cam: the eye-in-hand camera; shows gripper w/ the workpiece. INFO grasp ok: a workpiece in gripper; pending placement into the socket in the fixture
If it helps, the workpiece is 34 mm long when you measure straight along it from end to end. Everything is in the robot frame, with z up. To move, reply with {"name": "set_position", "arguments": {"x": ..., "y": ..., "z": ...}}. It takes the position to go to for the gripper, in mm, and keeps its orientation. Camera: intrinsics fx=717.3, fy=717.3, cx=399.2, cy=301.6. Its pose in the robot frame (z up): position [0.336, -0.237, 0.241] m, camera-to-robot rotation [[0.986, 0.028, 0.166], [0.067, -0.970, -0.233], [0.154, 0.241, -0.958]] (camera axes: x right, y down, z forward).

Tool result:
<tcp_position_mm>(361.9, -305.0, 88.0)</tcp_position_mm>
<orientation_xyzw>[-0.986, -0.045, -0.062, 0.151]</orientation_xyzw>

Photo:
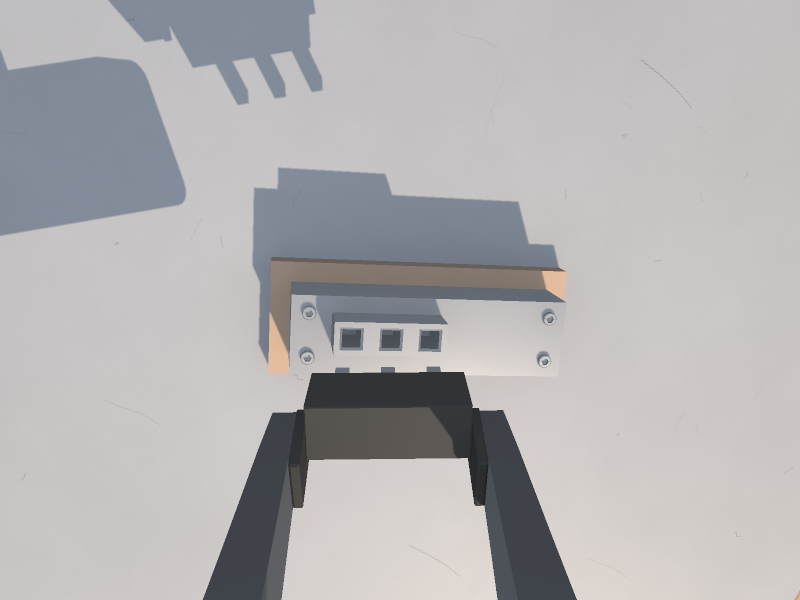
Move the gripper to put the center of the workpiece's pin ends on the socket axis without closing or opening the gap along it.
{"name": "set_position", "arguments": {"x": 366.5, "y": -303.6, "z": 88.0}}
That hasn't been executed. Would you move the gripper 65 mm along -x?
{"name": "set_position", "arguments": {"x": 296.9, "y": -305.0, "z": 88.0}}
